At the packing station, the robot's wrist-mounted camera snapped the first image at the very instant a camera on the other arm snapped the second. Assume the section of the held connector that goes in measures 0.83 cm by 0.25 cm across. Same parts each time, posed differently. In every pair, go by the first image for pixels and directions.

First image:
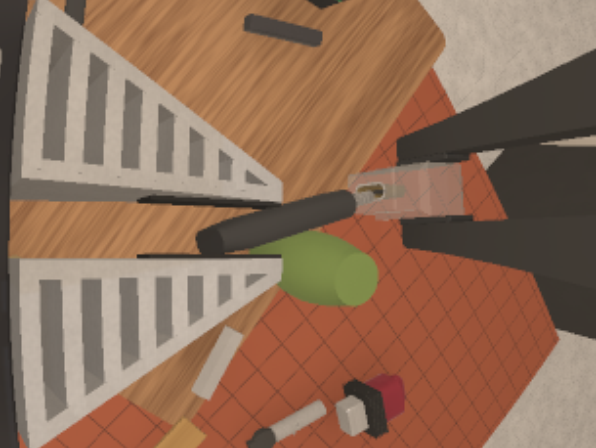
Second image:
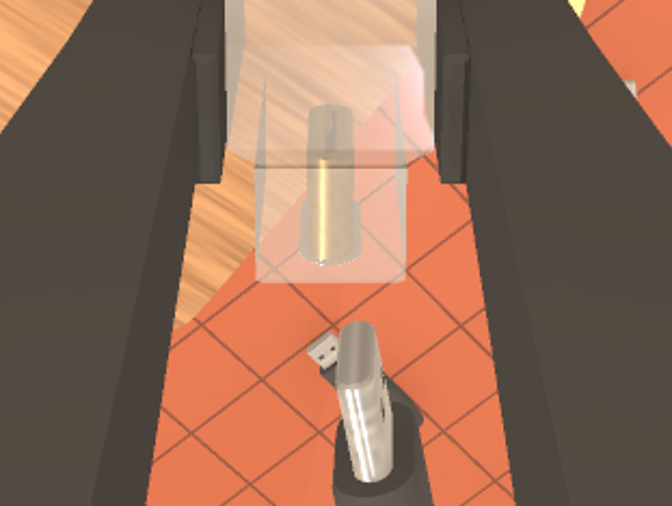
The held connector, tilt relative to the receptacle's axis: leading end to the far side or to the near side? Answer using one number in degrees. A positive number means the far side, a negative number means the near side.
4

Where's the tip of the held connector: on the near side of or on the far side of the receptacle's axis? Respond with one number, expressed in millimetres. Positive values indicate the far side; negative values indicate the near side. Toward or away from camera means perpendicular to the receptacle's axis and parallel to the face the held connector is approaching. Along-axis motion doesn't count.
-4

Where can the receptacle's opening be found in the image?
(369, 192)

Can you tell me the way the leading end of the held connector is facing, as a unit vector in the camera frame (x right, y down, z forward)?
[0.72, -0.26, 0.65]

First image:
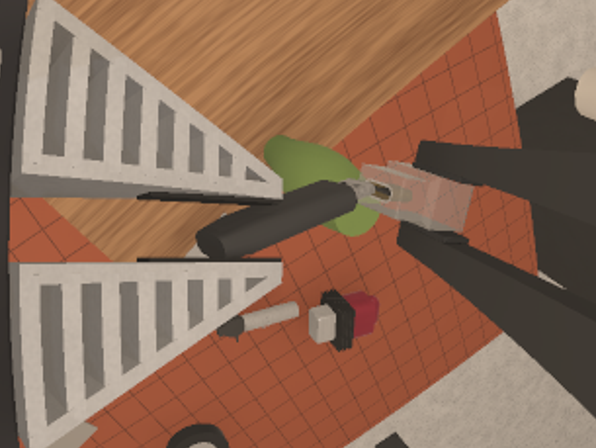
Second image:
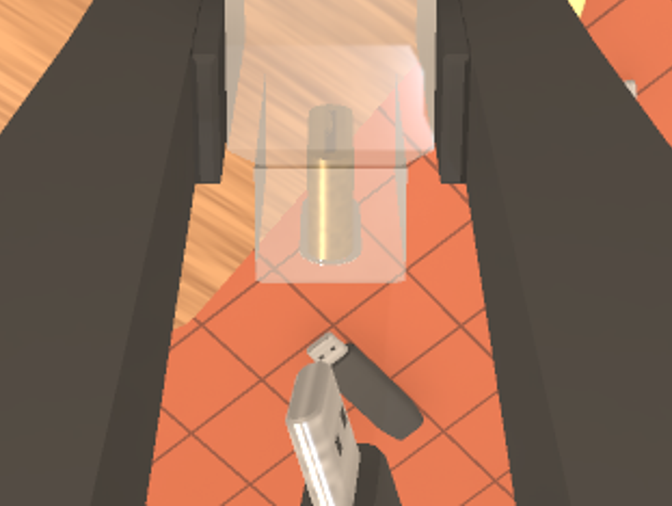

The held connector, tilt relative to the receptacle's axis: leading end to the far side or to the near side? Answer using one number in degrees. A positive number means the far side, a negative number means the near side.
6

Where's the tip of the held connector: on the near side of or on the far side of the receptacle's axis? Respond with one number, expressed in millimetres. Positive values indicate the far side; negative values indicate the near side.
-5

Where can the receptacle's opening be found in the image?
(377, 190)

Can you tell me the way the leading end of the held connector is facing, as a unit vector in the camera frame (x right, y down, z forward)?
[0.72, -0.34, 0.61]

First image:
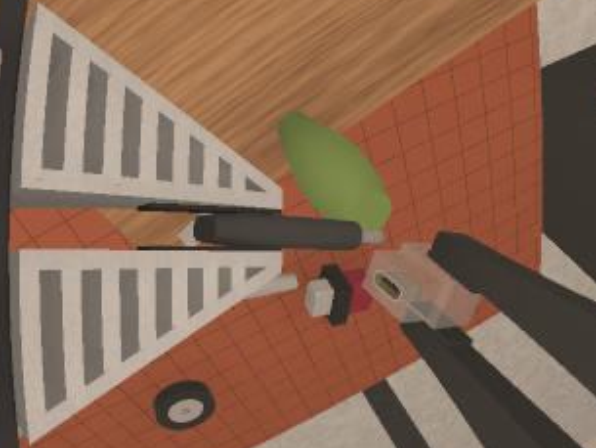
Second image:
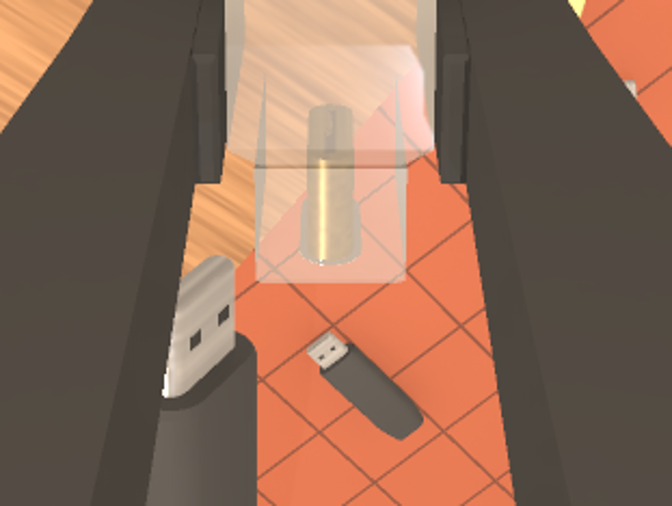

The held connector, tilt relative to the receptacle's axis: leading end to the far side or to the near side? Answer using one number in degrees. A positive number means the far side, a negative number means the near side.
0

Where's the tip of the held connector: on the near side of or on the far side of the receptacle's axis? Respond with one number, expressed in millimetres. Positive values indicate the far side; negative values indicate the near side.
-2

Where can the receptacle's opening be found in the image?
(387, 285)

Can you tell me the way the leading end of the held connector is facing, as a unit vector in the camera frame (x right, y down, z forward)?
[0.80, 0.02, 0.60]

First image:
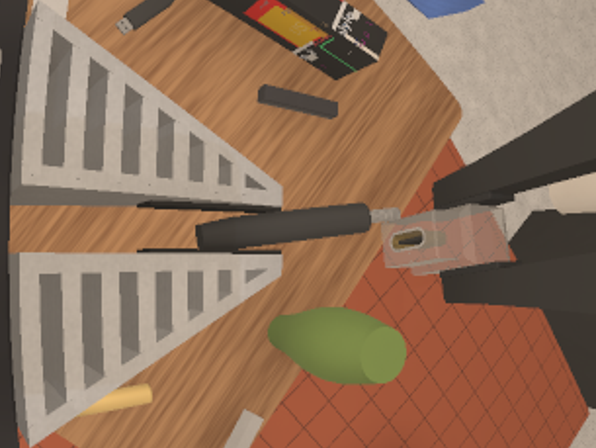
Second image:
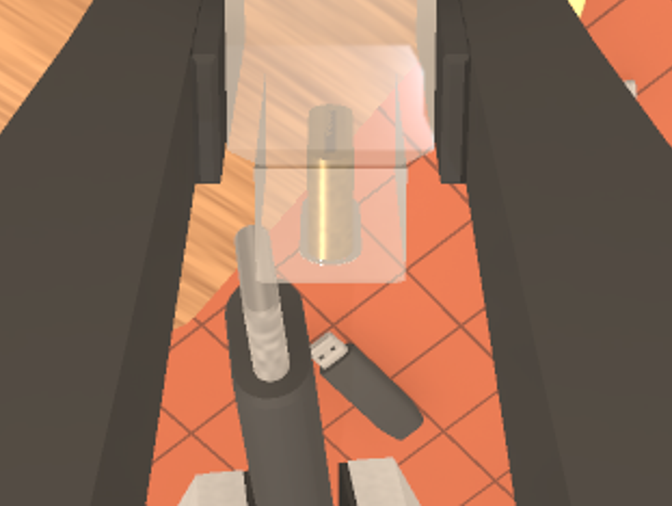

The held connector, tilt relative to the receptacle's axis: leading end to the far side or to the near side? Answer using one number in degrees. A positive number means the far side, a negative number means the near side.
-17

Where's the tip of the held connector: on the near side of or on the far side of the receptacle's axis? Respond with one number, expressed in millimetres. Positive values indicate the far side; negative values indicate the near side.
1

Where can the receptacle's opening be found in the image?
(407, 239)

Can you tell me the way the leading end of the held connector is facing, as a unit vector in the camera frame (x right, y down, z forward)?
[0.93, -0.13, 0.33]

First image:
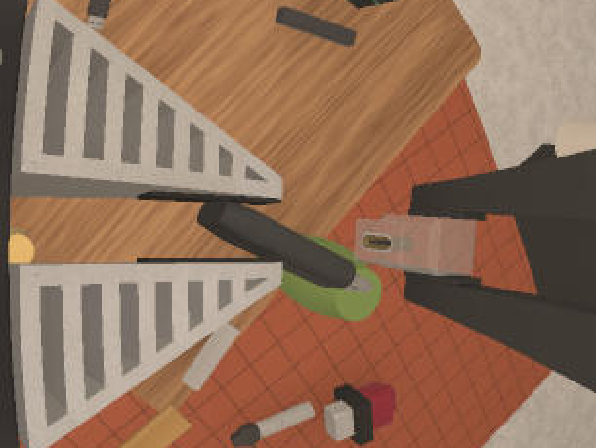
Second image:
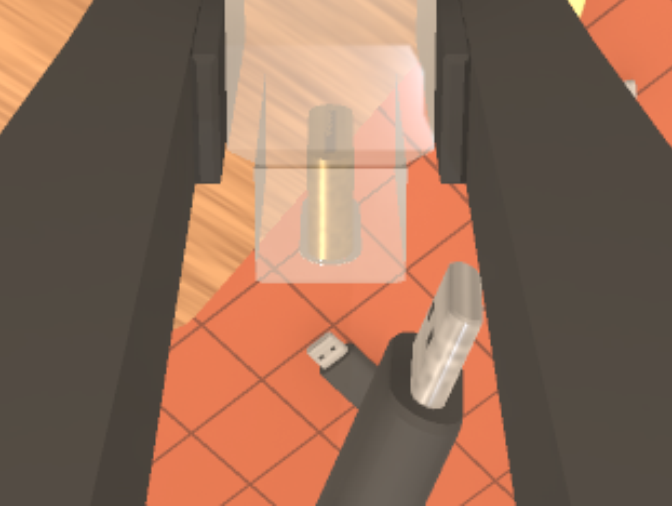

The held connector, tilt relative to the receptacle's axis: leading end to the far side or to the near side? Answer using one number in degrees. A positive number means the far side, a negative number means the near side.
4

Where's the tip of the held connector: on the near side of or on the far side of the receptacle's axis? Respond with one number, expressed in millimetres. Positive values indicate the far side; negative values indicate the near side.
1

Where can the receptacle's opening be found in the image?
(376, 242)

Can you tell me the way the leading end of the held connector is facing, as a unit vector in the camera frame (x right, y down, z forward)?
[0.70, 0.37, 0.61]

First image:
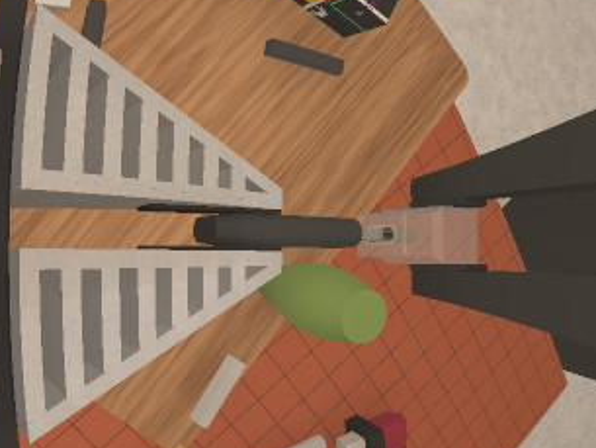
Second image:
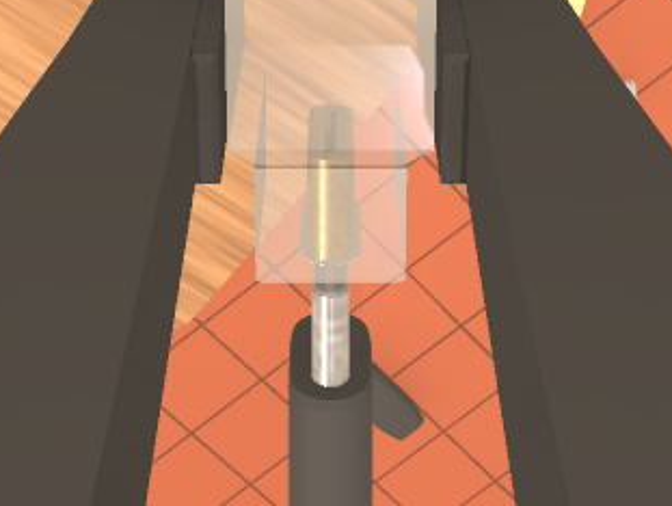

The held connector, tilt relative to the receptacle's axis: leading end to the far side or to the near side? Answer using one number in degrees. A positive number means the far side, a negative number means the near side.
0

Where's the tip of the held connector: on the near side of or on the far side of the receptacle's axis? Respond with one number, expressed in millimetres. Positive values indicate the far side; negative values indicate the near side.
0

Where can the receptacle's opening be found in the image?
(379, 234)

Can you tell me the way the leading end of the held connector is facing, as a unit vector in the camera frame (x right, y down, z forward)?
[0.79, 0.00, 0.61]
